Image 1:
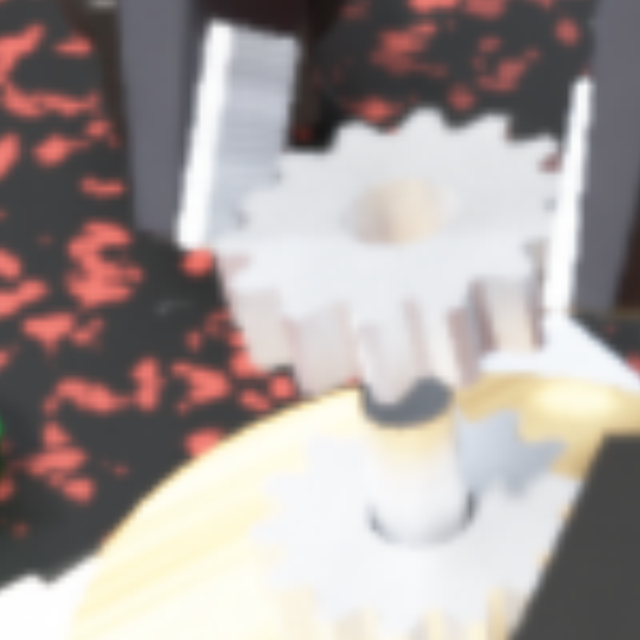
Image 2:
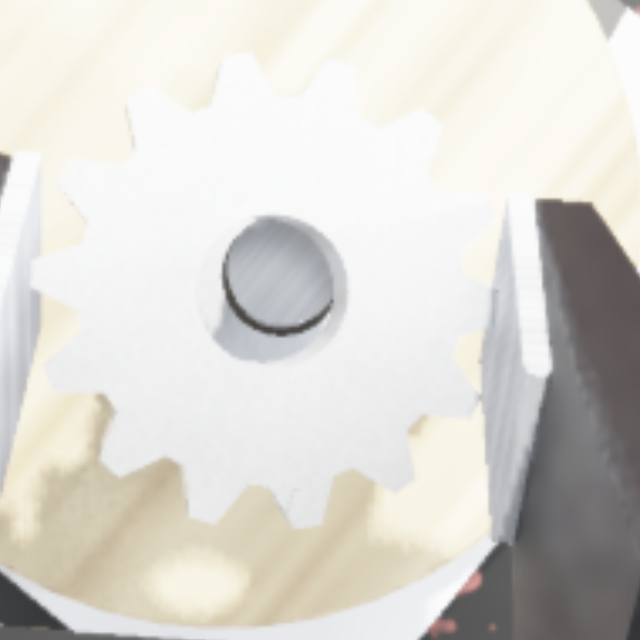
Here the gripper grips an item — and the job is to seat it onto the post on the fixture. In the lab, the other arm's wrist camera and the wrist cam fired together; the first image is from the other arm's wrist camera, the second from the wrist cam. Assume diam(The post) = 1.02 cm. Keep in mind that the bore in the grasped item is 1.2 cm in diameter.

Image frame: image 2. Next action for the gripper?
Tilt the item's tail end 5° left, pivoting on its leading end. Move the item 2 mm right and 2 mm up in the image. Then push it straight on.
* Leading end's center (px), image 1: (416, 289)
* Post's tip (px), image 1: (405, 398)
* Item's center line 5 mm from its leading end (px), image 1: (407, 249)
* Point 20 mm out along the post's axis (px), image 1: (383, 250)
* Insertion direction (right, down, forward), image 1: [-0.01, 0.75, 0.66]
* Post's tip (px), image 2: (284, 268)
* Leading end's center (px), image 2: (261, 290)
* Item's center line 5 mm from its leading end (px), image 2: (267, 290)
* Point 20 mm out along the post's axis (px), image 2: (287, 258)
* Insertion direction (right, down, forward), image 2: [-0.04, 0.04, 1.00]
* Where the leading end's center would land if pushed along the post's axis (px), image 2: (261, 295)
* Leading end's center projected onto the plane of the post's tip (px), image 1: (429, 385)
